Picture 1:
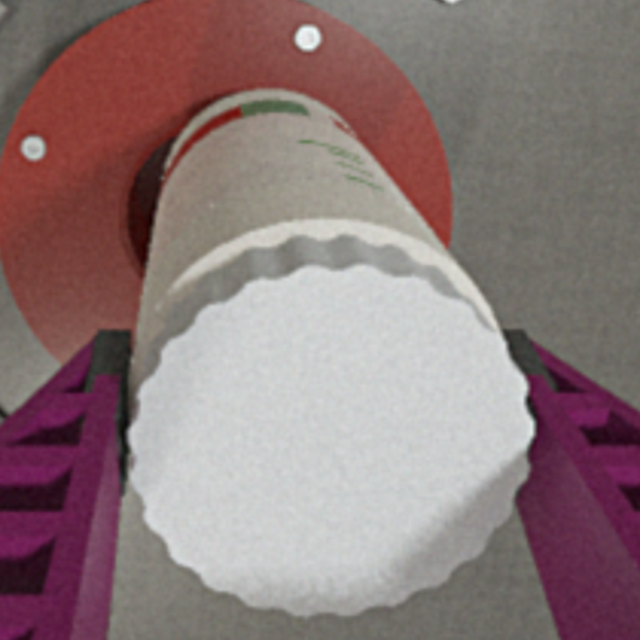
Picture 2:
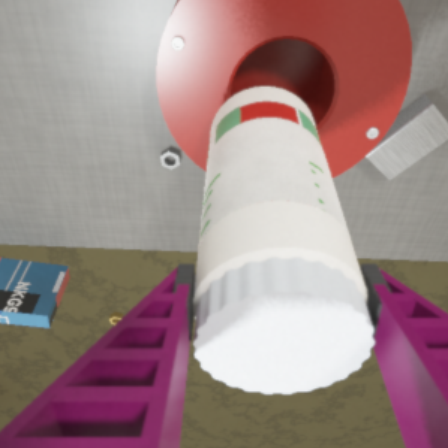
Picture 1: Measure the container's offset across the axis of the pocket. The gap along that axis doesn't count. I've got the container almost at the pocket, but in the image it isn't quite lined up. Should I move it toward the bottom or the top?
bottom

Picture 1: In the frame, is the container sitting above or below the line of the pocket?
Above

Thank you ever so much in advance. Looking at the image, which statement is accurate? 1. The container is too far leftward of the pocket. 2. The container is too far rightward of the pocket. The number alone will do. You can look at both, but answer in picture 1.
2

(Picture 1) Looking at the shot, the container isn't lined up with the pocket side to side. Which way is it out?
Right

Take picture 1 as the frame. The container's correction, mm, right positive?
-11 mm
